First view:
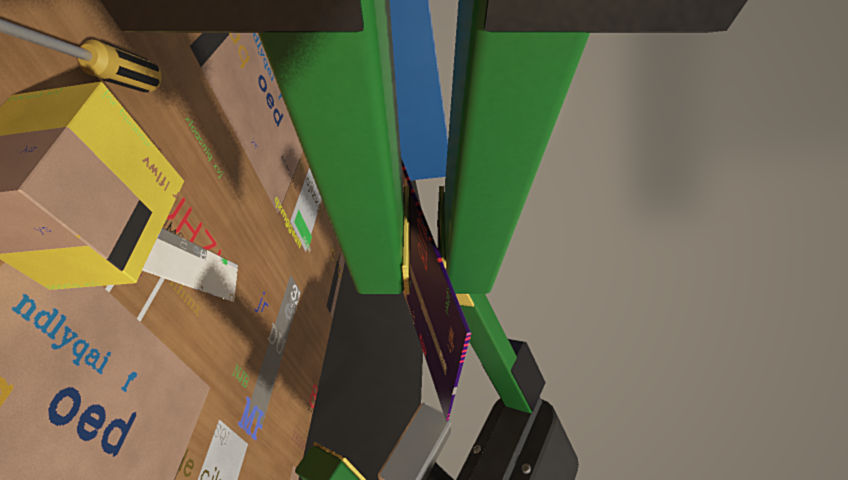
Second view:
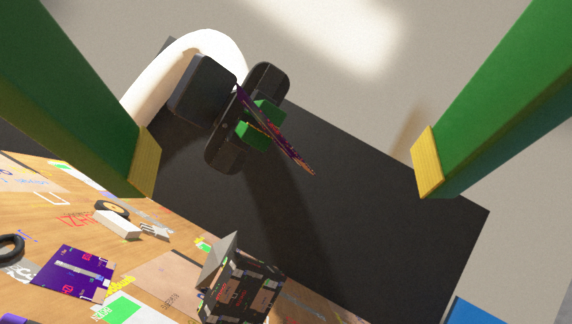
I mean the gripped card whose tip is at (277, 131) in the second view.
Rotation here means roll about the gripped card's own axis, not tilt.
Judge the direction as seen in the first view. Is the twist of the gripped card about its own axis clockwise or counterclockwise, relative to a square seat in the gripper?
counterclockwise
